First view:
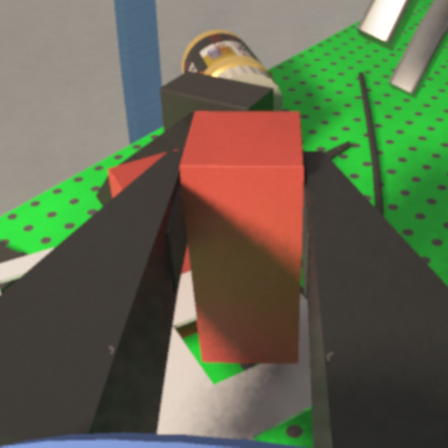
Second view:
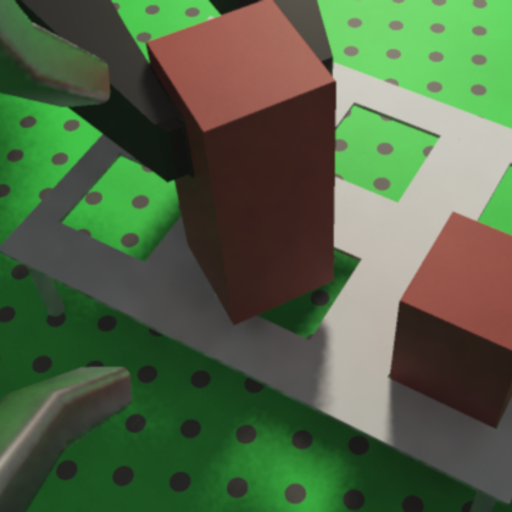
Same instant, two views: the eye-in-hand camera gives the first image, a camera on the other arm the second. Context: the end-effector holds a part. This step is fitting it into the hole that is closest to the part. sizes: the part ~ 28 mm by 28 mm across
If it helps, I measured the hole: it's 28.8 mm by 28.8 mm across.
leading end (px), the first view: (251, 329)
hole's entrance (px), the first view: (232, 337)
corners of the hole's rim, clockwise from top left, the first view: (172, 325), (248, 295), (294, 347), (213, 384)
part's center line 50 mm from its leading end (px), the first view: (246, 198)
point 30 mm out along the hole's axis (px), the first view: (227, 268)
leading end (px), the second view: (259, 263)
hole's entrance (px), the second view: (288, 276)
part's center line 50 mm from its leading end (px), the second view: (245, 126)
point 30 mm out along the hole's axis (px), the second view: (284, 205)
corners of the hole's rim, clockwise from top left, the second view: (269, 218), (362, 258), (309, 340), (213, 294)
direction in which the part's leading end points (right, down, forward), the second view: [0.01, 0.55, 0.83]
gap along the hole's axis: 7.0 mm
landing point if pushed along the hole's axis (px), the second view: (261, 278)
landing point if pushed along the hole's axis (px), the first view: (252, 344)

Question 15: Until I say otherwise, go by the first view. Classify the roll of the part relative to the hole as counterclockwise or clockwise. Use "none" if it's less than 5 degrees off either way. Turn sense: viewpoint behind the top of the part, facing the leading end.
clockwise

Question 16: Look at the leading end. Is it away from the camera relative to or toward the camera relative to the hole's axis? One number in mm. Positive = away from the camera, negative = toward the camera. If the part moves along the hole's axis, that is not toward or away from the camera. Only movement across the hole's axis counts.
-3.5

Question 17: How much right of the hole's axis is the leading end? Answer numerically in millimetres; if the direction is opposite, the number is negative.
6.3

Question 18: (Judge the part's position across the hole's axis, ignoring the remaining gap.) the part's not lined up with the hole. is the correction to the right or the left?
to the left

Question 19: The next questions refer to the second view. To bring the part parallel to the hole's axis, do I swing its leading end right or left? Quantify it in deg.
0 degrees
